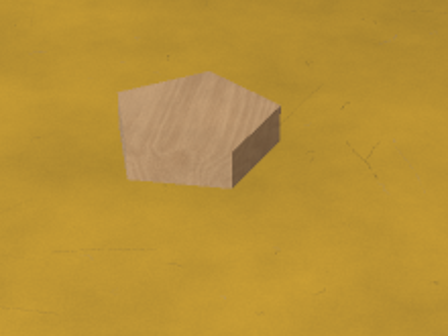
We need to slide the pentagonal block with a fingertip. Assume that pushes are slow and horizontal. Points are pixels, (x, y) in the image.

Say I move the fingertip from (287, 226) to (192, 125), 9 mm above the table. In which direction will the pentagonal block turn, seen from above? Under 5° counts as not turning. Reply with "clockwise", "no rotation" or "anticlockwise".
no rotation
